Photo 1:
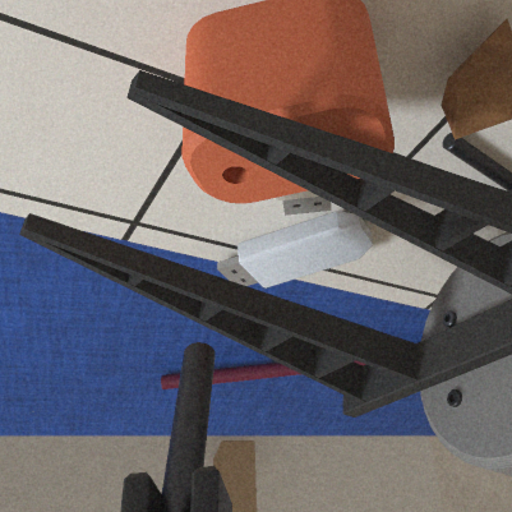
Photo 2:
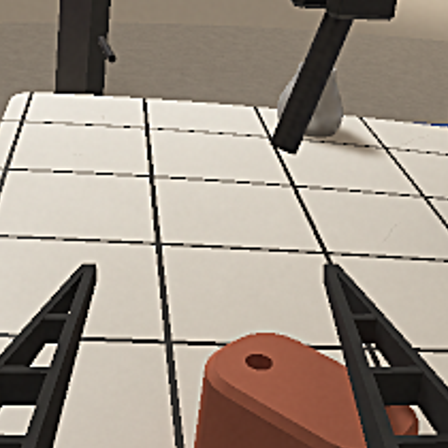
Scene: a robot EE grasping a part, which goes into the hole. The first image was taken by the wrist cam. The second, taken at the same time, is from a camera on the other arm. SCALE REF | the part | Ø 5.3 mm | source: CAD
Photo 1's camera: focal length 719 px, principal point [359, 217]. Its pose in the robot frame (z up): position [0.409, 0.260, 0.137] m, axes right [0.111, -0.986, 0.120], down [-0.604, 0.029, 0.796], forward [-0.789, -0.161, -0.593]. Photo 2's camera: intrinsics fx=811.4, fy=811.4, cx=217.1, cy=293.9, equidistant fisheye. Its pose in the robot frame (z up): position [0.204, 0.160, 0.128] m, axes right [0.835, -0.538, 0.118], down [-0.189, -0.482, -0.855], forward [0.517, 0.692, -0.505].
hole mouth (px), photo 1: [235, 175]
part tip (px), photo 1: [199, 352]
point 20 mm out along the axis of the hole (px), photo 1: [237, 253]
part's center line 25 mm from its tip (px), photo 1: [184, 473]
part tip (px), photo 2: [282, 149]
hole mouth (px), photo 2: [259, 362]
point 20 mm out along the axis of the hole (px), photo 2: [274, 275]
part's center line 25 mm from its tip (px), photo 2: [335, 24]
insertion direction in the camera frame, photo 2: [-0.12, 0.86, 0.50]
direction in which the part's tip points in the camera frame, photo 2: [-0.38, 0.89, 0.25]
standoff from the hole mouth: 42 mm
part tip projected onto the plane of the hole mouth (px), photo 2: [250, 341]
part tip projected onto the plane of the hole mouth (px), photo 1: [202, 167]

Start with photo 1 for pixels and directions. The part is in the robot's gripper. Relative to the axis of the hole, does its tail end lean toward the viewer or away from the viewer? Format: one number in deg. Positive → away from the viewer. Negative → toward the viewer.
-20.9

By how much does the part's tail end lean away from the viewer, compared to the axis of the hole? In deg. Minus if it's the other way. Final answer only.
-20.9

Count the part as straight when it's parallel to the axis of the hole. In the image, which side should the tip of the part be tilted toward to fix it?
Left

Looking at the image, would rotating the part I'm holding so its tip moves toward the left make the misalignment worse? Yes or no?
No

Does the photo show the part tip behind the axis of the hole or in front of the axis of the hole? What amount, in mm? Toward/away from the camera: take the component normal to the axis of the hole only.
in front, 2 mm

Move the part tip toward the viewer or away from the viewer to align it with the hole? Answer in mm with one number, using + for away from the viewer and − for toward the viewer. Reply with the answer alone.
2

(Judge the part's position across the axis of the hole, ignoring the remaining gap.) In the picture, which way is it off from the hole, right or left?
left

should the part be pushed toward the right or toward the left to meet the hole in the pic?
toward the right

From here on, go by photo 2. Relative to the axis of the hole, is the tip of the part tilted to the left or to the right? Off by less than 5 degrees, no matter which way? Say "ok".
left
